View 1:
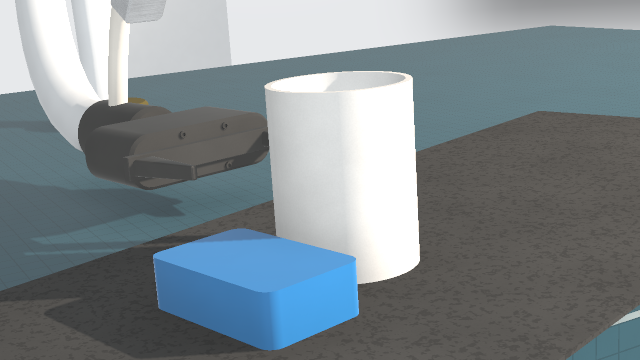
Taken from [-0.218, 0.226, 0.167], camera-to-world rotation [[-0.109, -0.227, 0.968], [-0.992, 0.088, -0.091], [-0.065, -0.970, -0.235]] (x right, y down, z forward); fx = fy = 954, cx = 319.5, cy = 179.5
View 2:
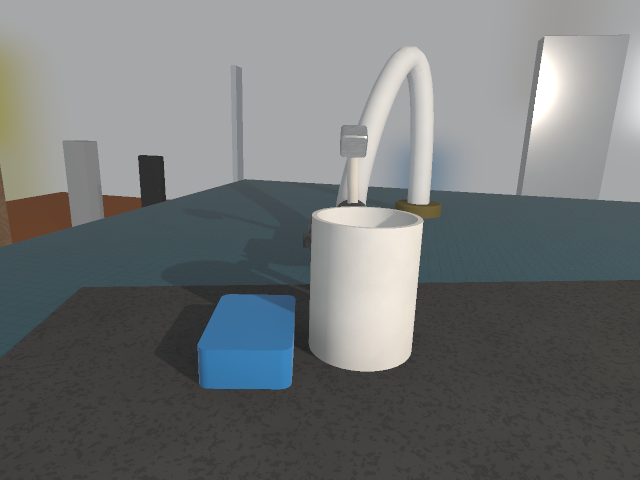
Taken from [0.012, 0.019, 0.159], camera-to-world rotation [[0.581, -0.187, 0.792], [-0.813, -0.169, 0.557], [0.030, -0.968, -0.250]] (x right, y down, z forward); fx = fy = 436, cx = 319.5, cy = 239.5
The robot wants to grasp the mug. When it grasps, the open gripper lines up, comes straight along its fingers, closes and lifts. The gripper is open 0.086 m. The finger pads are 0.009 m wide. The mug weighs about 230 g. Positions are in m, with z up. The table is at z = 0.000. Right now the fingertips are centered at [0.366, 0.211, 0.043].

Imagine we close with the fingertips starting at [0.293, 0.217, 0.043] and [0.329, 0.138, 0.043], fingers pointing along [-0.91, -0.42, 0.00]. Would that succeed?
Yes
